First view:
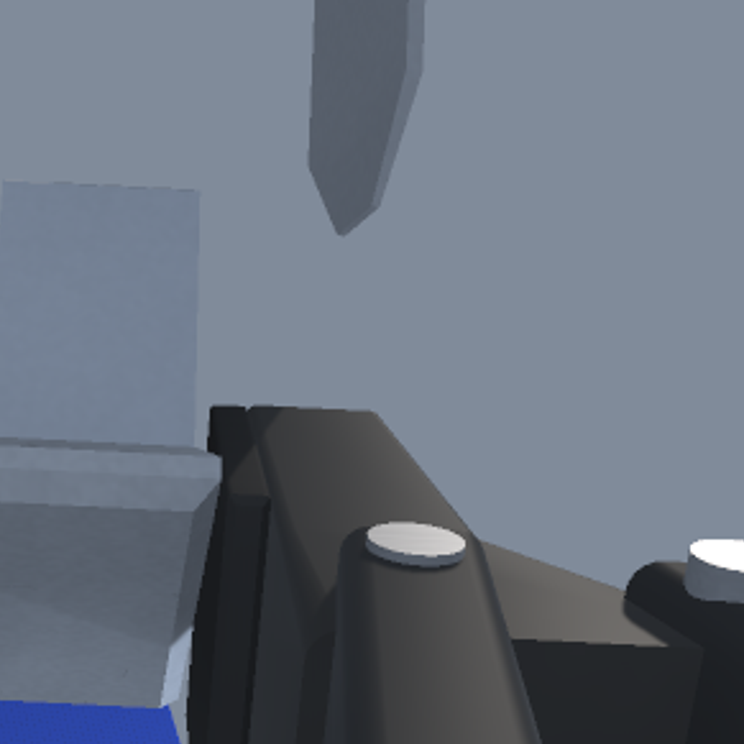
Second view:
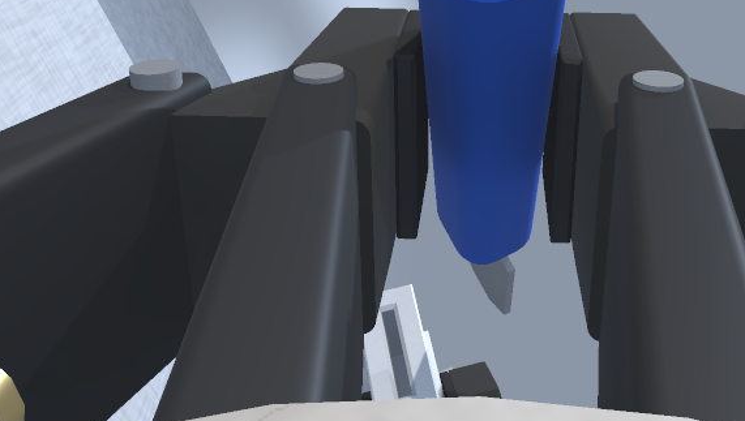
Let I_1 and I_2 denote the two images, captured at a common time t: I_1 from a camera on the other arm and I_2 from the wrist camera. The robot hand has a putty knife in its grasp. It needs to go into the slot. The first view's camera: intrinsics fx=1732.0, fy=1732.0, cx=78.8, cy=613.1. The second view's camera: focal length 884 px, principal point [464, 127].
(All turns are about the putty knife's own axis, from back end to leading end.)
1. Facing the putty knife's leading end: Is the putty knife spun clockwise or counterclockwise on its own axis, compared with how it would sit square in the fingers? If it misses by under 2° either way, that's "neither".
Clockwise
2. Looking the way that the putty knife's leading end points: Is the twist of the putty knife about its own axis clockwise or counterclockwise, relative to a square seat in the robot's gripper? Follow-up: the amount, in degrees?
29° counterclockwise
